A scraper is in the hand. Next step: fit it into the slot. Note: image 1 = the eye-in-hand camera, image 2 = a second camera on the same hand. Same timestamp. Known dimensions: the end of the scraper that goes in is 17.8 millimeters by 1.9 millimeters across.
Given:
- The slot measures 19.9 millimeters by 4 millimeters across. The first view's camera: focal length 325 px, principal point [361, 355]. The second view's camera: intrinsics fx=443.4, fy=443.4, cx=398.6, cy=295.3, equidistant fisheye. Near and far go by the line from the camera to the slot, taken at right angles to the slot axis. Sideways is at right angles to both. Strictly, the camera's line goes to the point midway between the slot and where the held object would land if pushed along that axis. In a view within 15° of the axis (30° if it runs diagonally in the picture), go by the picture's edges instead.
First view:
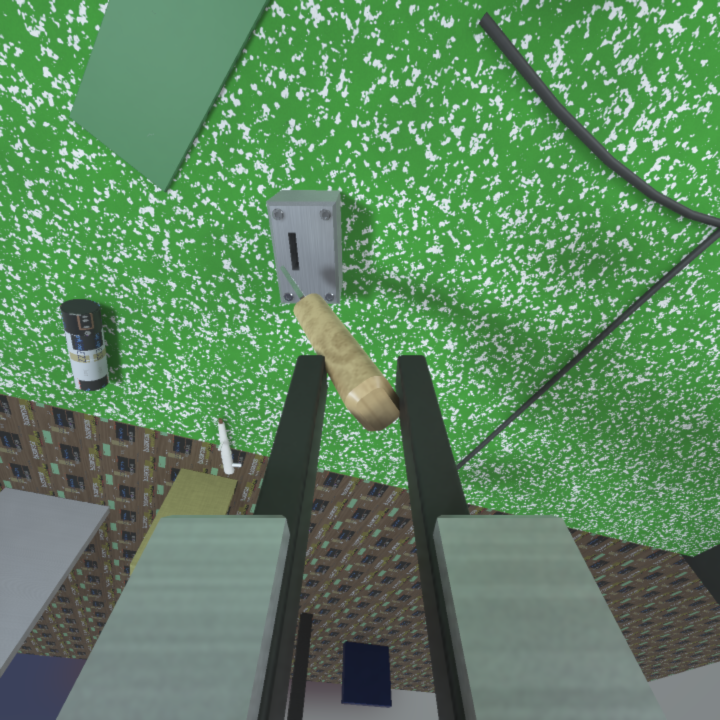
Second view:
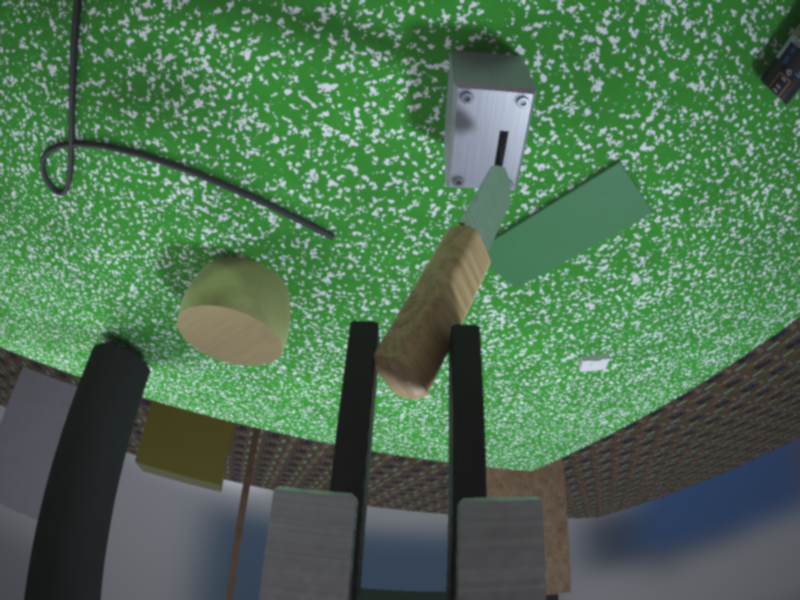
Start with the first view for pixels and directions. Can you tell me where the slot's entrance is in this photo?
[293, 252]
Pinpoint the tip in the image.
[289, 276]
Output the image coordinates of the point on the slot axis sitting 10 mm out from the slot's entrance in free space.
[290, 258]
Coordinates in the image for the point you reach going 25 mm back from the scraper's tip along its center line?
[302, 296]
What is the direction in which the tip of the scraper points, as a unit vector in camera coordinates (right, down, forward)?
[-0.39, -0.52, 0.76]
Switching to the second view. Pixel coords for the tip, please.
[506, 174]
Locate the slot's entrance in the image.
[501, 149]
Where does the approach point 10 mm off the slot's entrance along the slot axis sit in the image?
[504, 162]
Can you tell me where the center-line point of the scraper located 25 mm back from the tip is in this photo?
[487, 211]
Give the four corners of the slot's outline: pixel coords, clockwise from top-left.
[499, 130], [508, 131], [502, 167], [493, 167]
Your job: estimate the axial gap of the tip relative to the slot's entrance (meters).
0.0240
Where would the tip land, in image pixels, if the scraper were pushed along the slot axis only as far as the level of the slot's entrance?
[499, 141]
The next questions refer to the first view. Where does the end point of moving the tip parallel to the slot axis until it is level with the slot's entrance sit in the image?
[297, 259]
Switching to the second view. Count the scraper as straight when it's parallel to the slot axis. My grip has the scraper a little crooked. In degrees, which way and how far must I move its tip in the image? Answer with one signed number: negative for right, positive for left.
22°
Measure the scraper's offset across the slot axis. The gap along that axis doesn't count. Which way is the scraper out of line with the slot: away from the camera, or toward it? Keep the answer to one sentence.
It is out of line toward the camera.
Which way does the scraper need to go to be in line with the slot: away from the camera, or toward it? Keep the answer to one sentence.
It needs to go away from the camera.
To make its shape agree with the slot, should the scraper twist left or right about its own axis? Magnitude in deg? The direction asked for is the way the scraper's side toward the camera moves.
28 degrees right
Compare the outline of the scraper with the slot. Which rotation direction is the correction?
Clockwise
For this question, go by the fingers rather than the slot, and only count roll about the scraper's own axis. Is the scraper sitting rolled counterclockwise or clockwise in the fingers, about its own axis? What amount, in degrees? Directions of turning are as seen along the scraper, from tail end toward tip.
28 degrees counterclockwise
